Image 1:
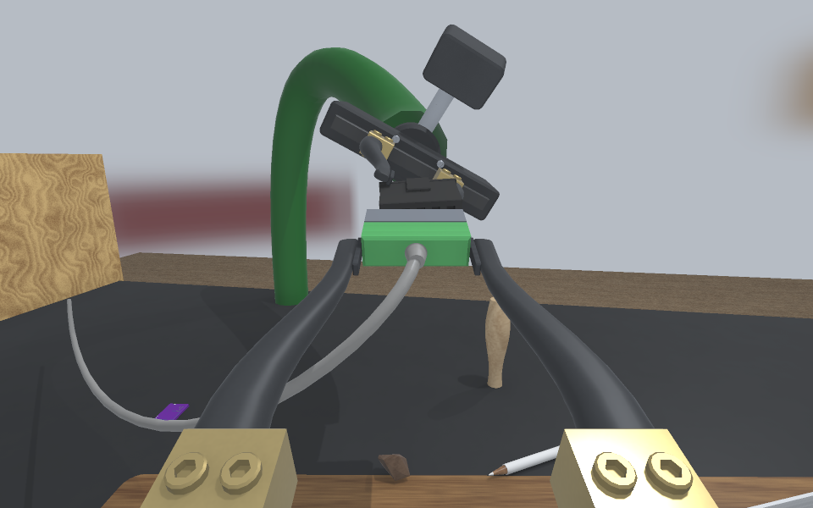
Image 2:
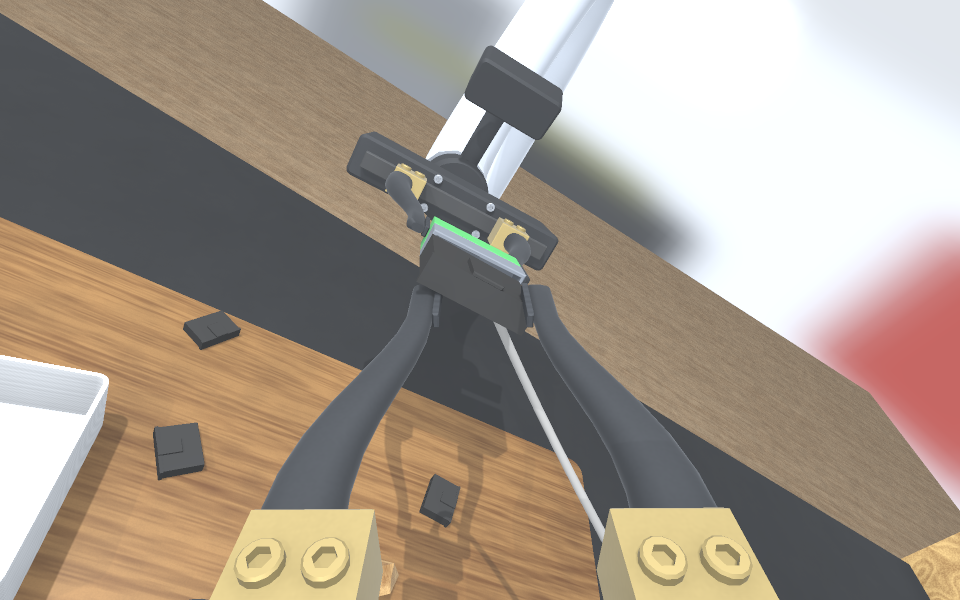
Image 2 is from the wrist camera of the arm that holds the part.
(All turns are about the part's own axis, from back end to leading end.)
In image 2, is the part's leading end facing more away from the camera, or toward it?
Away
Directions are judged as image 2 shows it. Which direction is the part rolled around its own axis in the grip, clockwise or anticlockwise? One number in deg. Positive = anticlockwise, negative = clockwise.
-31
